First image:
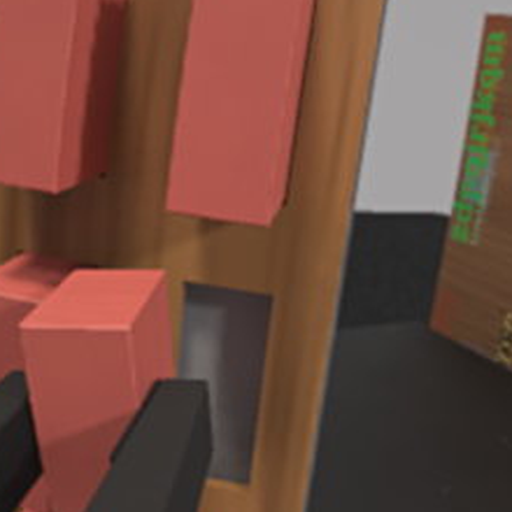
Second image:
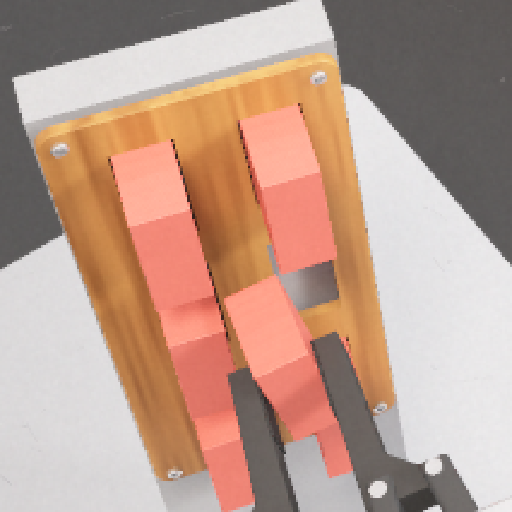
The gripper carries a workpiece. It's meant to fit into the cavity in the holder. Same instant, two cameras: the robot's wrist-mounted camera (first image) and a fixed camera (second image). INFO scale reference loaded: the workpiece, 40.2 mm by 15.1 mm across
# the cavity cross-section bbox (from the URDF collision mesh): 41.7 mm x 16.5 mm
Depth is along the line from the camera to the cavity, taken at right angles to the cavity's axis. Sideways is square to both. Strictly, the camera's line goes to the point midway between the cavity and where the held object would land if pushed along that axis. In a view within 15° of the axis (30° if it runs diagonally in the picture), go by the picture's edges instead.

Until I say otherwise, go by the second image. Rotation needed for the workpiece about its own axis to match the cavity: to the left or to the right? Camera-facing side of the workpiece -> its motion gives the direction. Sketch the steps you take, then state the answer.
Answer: Across its leading end, its midline runs from (244, 332) to (295, 308)
Matched to the cavity, that would run from (243, 330) to (296, 310)
So it's rolled about 9° to the left
Answer: Right
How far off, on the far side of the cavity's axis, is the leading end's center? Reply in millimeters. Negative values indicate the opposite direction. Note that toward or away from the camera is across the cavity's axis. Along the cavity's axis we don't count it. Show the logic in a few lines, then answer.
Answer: The second image: leading end at (270, 320), cavity at (305, 277)
The first image: leading end at (131, 384), cavity at (216, 393)
Let g be the gap along the axis, d the offset away from the second image's camera, and s the offset to the right in the second image
s ≈ -12.5 mm
In the second image it looks 8.2 mm out along the axis: 0.84 g + 0.54 d + 0.01 s = 8.2
In the first image it looks 4.6 mm out along the axis: 0.46 g + 0.85 d - 0.27 s = 4.6
Solving: g = 13.8 mm, d = -6.0 mm
Answer: -6.0
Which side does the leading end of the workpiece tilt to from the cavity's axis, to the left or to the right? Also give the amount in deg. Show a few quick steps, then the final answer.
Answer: Leading end at (270, 320)
20 mm back along its center line: (294, 379)
If it were straight, that would be at (288, 381)
The difference has a component of 5.9 px to the right
At about 3.83 px/mm, that's 5.9 / 3.83 = 1.5 mm
Its tail end leans asin(1.5 / 20) = 4° that way, so its leading end points to the left
Answer: Left, 4°
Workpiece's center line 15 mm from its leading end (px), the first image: (111, 425)
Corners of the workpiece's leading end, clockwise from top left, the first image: (76, 269), (166, 269), (186, 486), (104, 483)
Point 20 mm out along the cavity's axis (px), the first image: (194, 444)
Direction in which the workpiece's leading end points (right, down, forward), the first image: [-0.08, -0.19, 0.98]
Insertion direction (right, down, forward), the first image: [0.00, -0.18, 0.98]
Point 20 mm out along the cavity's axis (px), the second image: (323, 335)
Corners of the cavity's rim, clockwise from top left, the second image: (266, 245), (325, 228), (341, 307), (285, 324)
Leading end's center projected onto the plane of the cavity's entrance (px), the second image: (258, 280)
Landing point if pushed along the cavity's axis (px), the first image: (152, 354)
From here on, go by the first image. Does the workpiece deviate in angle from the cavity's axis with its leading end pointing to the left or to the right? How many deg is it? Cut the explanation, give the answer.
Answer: Left, 4°
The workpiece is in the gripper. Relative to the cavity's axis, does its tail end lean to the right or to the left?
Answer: Right
